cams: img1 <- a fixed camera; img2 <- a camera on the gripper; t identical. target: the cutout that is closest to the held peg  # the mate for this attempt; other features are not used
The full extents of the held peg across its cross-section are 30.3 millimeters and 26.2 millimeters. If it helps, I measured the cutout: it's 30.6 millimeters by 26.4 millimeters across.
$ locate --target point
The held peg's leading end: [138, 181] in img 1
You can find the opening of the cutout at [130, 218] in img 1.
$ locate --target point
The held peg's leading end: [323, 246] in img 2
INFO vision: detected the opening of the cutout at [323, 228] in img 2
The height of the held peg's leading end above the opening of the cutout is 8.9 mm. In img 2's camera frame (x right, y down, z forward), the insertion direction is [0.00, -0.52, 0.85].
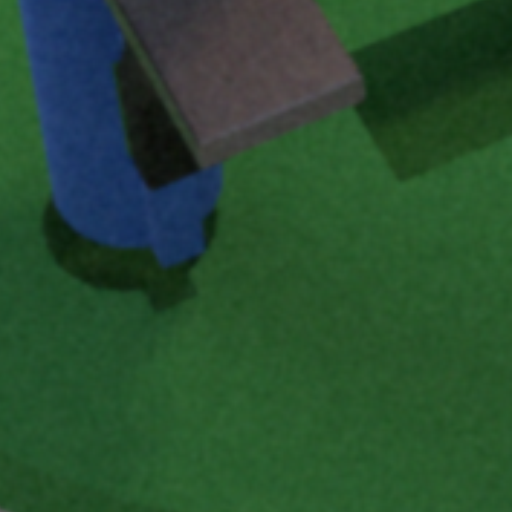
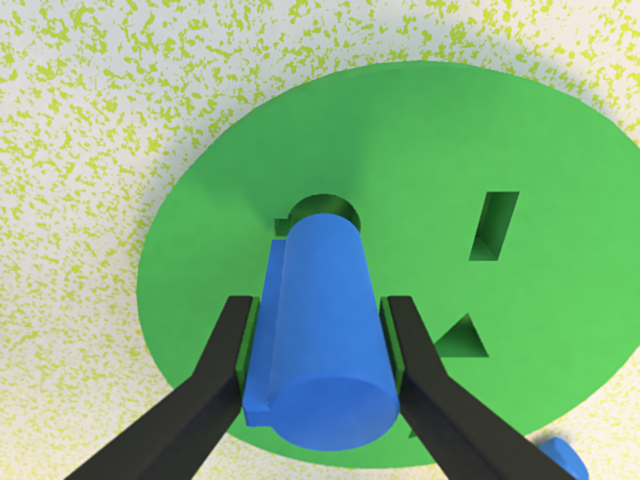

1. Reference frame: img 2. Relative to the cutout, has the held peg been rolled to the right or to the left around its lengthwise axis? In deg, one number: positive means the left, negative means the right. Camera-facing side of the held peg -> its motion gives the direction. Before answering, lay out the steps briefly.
Across its tip, its midline runs from [281, 246] to [365, 245]
Matched to the cutout, that would run from [281, 246] to [365, 245]
So it's rolled about 0°
So: 0
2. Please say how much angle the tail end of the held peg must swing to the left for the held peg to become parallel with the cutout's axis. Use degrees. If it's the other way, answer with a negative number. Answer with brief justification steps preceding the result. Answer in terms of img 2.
Tip at [323, 246]
50 mm back along its center line: [330, 368]
If it were straight, that would be at [325, 368]
The difference has a component of 4.7 px to the right
At about 4.53 px/mm, that's 4.7 / 4.53 = 1.0 mm
Its tail end leans asin(1.0 / 50) = 1° that way, so its tip points to the left
So: 1
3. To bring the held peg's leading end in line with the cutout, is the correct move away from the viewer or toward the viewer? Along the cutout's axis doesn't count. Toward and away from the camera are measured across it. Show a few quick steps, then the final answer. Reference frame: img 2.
Img 2: tip at [323, 246], cutout at [323, 228]
Img 1: tip at [138, 181], cutout at [130, 218]
Let g be the gap along the axis, d the offset away from img 2's camera, and s the offset to the right in img 2
s ≈ 0.0 mm
In img 2 it looks 6.2 mm out along the axis: 0.49 g + 0.87 d = 6.2
In img 1 it looks 2.0 mm across the axis (right is positive): 0.95 d - 0.31 s = 2.0
Solving: g = 8.9 mm, d = 2.1 mm
So: Toward
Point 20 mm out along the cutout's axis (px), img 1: [119, 145]
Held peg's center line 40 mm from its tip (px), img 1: [114, 22]
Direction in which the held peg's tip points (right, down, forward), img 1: [-0.02, 0.62, 0.79]
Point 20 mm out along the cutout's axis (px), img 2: [323, 259]
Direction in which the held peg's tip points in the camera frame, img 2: [-0.02, -0.53, 0.85]
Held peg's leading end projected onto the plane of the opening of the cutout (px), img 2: [323, 233]
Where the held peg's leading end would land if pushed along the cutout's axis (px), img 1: [142, 213]
